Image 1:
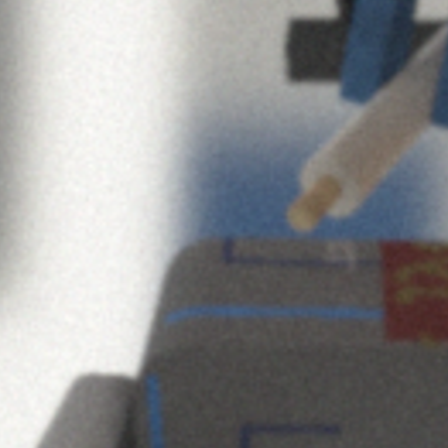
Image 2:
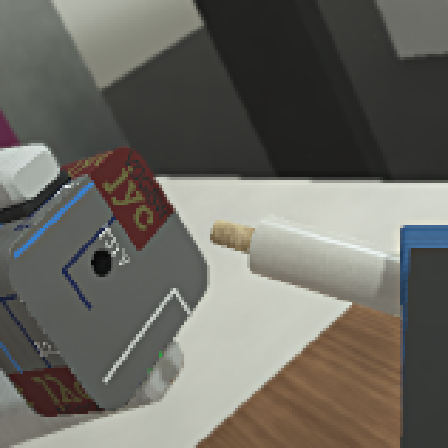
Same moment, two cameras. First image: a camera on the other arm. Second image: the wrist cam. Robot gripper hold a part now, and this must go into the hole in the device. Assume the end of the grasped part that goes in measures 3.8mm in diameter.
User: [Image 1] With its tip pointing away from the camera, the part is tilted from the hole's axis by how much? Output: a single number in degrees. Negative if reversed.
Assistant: 5
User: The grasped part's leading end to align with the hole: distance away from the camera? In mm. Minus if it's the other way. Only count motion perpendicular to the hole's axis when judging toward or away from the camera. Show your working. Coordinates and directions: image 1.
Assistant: Image 1: tip at (300, 219), hole at (301, 367)
Image 2: tip at (216, 231), hole at (101, 262)
Let g be the gap along the axis, d the offset away from image 1's camera, and s the offset to the right in image 1
s ≈ -1.3 mm
In image 1 it looks 17.9 mm out along the axis: 0.64 g - 0.77 d - 0.01 s = 17.9
In image 2 it looks 17.2 mm out along the axis: 0.65 g + 0.63 d + 0.43 s = 17.2
Solving: g = 27.6 mm, d = -0.3 mm
So: 0.3
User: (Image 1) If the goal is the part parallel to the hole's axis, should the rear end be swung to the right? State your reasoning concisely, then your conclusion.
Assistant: Tip at (300, 219)
30 mm back along its center line: (399, 114)
If it were straight, that would be at (308, 113)
The difference has a component of 89.6 px to the right
At about 6.69 px/mm, that's 89.6 / 6.69 = 13.4 mm
Its rear end leans asin(13.4 / 30) = 27° that way, so its tip points to the left
So: No
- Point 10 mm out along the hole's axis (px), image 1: (304, 307)
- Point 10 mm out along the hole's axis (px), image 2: (142, 253)
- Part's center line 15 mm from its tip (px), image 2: (303, 256)
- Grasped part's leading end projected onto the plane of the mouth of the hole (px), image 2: (96, 258)
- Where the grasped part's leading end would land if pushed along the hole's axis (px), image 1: (288, 363)
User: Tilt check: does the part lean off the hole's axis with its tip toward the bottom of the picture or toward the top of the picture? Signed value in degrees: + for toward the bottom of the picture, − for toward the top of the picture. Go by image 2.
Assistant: -25
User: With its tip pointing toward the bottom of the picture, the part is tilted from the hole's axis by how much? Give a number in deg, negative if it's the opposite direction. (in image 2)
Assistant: -25
